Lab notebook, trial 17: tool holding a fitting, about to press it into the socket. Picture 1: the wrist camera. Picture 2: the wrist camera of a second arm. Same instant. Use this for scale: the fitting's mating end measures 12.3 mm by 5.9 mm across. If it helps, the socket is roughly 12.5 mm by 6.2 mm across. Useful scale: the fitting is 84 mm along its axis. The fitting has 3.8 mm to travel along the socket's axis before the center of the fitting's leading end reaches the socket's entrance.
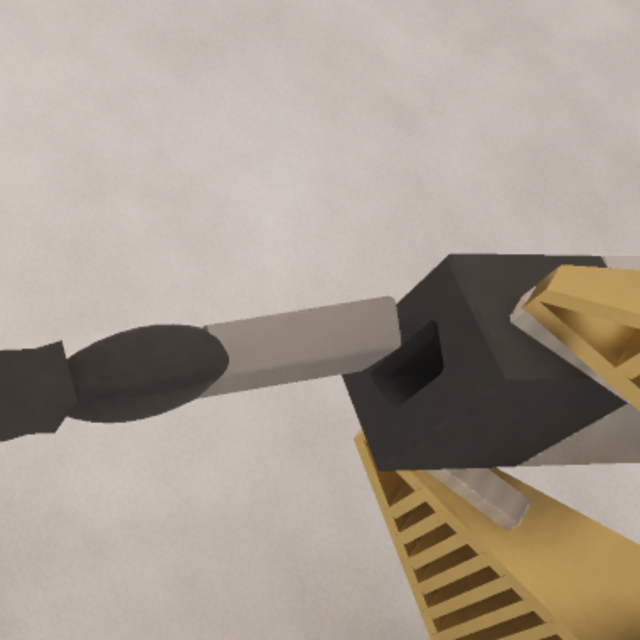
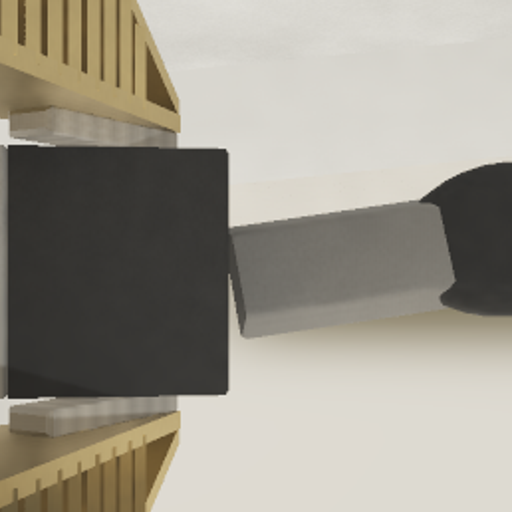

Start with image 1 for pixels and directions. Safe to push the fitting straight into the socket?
Not yet. Swing the fitting's tail end 9 degrees toward the top of the picture and 5 degrees toward the viewer, pivoting on its tip. Turn it 11 degrees anticlockwise, as seen from its tail end. Shift the fitting 3.8 mm toward the bottom of the picture and 1.4 mm toward the viewer. Then slide it straight in.
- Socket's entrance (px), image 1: (409, 368)
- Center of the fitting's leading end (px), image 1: (373, 336)
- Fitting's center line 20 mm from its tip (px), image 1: (214, 363)
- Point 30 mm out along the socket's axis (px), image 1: (174, 370)
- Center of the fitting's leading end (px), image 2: (235, 279)
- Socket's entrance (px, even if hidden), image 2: (209, 271)
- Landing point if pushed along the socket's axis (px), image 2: (200, 279)
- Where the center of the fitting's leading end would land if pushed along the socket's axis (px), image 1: (401, 336)
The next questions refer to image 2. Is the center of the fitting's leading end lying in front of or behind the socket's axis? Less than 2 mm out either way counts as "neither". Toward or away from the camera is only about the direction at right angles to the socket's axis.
Behind
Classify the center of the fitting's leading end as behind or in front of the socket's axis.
Behind
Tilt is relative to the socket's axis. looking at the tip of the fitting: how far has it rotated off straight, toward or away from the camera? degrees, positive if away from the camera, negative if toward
+5°
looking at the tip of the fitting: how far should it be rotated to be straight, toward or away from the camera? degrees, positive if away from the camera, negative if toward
-5°
